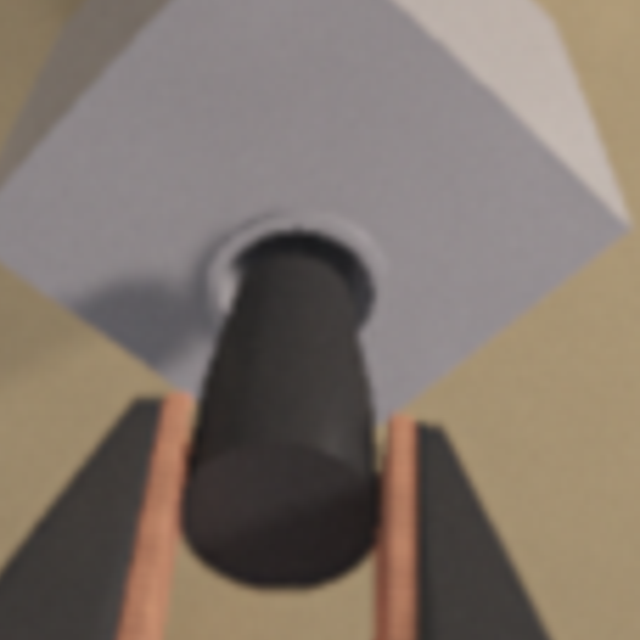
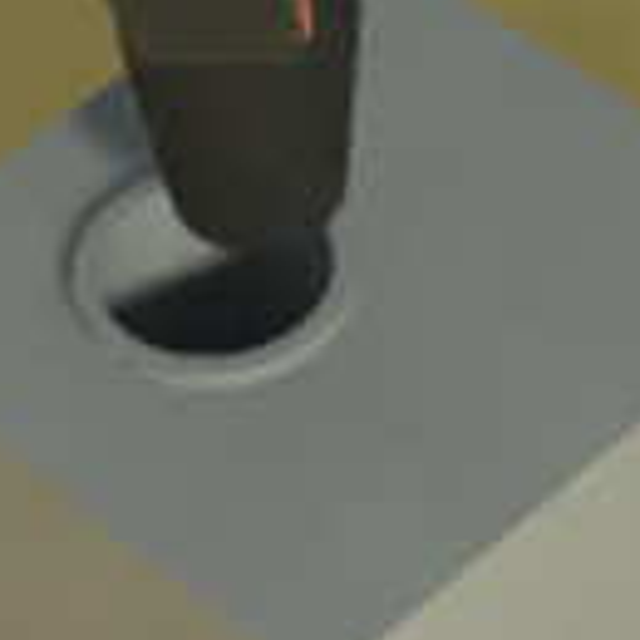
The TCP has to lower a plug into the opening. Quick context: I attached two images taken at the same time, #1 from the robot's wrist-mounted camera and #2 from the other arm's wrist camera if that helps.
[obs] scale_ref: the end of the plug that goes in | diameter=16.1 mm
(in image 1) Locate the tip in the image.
(291, 305)
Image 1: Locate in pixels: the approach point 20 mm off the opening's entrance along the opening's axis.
(292, 409)
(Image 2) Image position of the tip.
(258, 186)
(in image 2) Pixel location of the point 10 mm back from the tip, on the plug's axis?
(246, 83)
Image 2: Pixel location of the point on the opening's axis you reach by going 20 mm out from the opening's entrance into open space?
(188, 63)
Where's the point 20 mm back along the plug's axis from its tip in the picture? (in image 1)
(284, 429)
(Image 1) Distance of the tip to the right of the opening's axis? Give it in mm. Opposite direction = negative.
-0.6
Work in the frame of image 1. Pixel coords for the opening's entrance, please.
(297, 295)
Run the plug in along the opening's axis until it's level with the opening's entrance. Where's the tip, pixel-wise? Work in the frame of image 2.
(267, 261)
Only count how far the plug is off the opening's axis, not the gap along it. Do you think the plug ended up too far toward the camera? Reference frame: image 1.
Yes
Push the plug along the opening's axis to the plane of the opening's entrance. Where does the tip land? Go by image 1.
(294, 266)
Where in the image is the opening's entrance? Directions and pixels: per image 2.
(214, 266)
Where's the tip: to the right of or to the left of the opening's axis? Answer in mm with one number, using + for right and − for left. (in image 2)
3.7
